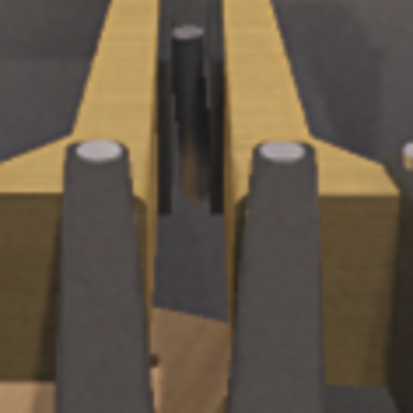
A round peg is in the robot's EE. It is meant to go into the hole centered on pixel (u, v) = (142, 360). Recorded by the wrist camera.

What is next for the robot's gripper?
Tilt the round peg's top 3.2 degrees to the right, pivoting on its tip. Shift the round peg 8.2 mm to the left and 8.3 mm nearer to the camera. Then guide it straight in.
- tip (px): (196, 201)
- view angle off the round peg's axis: 62.2 degrees
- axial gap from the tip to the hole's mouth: 22.1 mm
